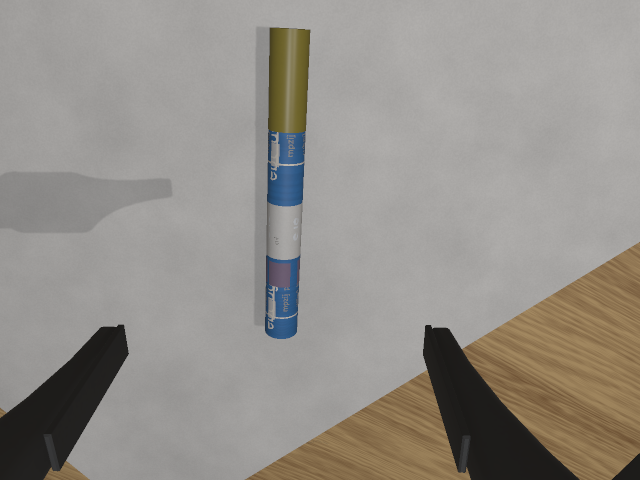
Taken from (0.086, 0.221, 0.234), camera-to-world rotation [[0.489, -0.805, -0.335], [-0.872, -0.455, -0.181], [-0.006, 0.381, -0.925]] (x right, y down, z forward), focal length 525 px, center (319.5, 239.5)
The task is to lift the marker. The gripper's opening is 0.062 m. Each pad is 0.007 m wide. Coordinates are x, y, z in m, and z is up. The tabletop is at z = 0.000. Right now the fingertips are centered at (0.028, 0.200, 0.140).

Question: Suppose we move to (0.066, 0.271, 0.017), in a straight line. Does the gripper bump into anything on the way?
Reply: No.

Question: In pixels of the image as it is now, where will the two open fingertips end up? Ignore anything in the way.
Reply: (101, 5) and (265, 4)

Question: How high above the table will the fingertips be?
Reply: 0.017 m

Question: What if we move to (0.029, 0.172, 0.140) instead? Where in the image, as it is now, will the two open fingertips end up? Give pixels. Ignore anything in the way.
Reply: (250, 390) and (535, 391)

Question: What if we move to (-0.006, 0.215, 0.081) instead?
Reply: (108, 297) and (296, 297)

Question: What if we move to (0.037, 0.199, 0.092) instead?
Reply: (201, 224) and (416, 224)

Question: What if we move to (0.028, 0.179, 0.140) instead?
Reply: (220, 380) and (507, 381)

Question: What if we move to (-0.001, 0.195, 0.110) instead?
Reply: (144, 364) and (364, 365)

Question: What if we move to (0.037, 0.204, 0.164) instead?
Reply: (77, 368) and (463, 369)

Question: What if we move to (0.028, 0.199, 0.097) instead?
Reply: (183, 256) and (400, 256)
